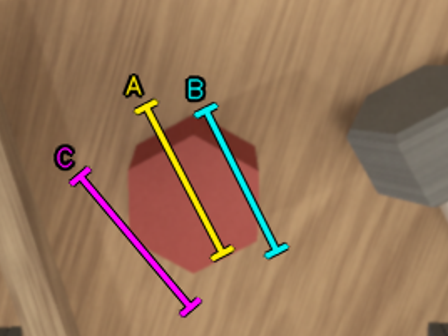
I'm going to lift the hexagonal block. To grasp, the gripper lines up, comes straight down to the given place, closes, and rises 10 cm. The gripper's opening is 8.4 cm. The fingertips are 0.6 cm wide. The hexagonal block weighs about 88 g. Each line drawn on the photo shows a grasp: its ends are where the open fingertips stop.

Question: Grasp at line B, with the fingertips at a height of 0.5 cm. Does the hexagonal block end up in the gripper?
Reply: No.
